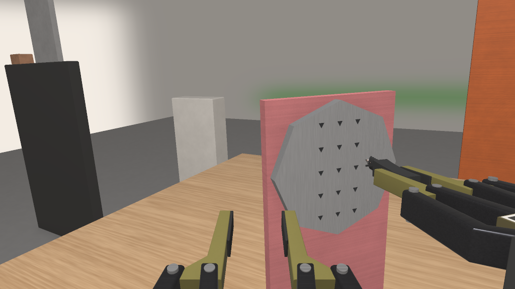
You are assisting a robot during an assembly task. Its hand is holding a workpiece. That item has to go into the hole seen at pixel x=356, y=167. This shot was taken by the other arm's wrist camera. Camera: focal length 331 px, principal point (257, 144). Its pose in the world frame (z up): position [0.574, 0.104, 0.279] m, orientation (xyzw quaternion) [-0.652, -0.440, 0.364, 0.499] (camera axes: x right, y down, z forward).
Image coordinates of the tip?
(367, 160)
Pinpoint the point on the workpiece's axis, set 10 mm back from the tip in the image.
(374, 164)
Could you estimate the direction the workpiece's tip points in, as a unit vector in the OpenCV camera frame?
[-0.16, -0.22, 0.96]
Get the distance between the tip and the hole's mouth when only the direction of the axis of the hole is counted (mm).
28.7
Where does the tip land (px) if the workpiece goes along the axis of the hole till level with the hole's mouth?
(345, 152)
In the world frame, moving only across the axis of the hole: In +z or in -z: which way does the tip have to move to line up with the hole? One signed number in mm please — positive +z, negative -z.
-14.7
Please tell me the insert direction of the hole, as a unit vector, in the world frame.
[-1.00, 0.00, 0.00]
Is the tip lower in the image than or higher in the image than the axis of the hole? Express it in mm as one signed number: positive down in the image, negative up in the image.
-8.2
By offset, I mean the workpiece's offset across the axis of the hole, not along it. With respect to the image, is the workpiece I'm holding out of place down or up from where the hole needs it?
up
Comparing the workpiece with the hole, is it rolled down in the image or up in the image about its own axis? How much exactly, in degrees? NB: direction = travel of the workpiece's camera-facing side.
Hard to tell from this view: somewhere between 47° up and 12° down. I'd look again from closer, or from another side.
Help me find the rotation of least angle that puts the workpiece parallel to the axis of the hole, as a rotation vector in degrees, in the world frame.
[0, 0, 11]
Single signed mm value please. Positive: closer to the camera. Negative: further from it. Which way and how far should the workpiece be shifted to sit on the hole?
-16.7
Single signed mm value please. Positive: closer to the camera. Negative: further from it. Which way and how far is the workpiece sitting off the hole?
16.7
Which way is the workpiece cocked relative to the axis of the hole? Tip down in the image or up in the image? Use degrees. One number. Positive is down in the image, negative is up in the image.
-5
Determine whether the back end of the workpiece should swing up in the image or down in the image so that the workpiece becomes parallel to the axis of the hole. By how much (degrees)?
5° up
